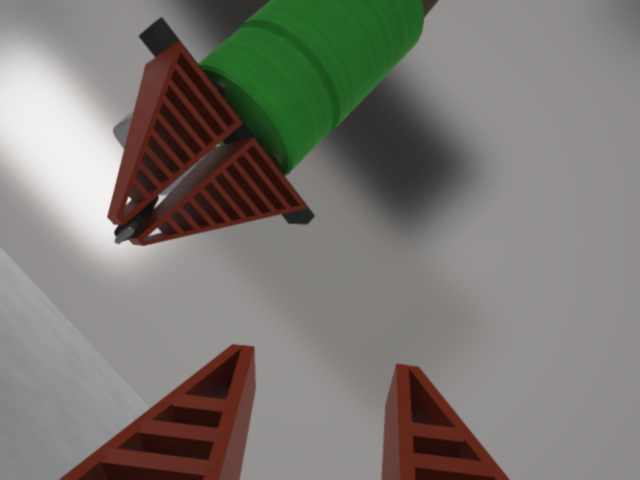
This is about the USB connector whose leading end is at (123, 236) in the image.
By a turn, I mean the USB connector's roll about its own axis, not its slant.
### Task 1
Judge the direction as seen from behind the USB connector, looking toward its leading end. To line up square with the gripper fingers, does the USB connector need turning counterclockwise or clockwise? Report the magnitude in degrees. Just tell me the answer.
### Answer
Counterclockwise, 3°
